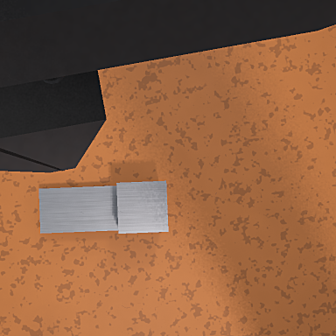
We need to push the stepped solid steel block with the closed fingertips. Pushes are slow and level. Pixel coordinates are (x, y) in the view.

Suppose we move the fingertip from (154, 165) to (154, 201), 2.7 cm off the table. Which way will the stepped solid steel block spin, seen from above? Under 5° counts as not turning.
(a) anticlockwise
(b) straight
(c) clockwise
c
